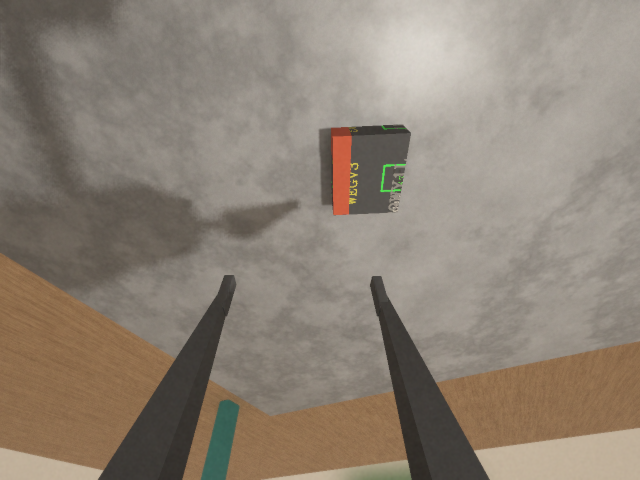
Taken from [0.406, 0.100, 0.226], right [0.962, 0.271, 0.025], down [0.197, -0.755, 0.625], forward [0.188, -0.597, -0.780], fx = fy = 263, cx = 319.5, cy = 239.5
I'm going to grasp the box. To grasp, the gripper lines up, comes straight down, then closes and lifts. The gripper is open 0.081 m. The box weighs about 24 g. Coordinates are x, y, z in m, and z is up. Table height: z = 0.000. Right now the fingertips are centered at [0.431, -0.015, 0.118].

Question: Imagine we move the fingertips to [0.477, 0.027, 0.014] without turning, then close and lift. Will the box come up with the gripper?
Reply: Yes

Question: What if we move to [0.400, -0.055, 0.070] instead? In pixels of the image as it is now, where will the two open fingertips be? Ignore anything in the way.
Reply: [205, 262] and [306, 263]

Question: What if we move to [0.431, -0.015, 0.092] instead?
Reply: [244, 251] and [364, 252]
